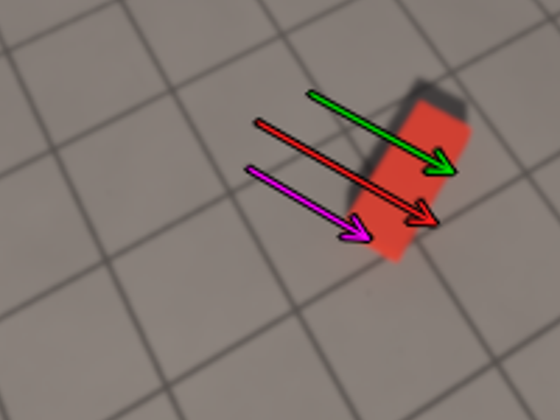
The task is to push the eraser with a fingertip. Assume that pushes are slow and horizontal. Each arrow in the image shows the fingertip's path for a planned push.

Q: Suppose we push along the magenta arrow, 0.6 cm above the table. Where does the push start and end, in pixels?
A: From (249, 168) to (367, 238)

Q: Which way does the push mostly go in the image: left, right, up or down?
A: right

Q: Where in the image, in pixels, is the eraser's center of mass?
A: (409, 180)

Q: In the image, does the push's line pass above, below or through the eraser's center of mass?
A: Below it

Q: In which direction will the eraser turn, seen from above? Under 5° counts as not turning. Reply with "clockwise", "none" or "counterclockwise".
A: counterclockwise
